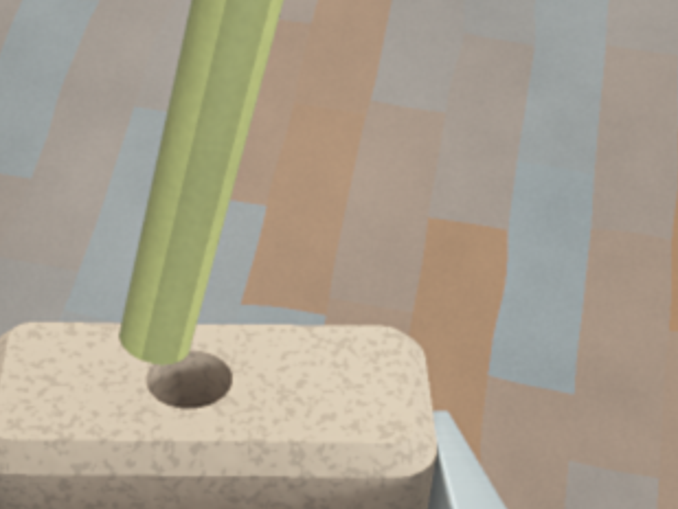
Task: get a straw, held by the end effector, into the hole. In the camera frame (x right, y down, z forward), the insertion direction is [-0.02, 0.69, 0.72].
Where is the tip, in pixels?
(154, 340)

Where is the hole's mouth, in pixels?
(189, 379)

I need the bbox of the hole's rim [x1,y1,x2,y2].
[145, 350, 232, 409]

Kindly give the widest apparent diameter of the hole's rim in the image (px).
87 px

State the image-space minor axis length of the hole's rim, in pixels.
59 px

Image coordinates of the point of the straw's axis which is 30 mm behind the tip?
(227, 40)

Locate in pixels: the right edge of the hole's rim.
(232, 377)

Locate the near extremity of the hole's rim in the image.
(191, 409)

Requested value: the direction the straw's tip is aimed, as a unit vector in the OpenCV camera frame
[-0.24, 0.70, 0.67]

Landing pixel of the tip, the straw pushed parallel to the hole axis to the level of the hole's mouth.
(158, 408)

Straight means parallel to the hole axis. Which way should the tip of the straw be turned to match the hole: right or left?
Right

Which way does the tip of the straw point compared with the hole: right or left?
Left

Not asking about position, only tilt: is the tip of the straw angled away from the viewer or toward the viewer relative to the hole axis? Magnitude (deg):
toward, 1 degree

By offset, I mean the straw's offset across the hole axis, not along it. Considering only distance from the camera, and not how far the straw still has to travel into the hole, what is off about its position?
It is too close to the camera

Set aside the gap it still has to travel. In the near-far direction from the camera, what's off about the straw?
It's too near the camera.

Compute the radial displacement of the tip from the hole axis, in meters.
0.0050 m
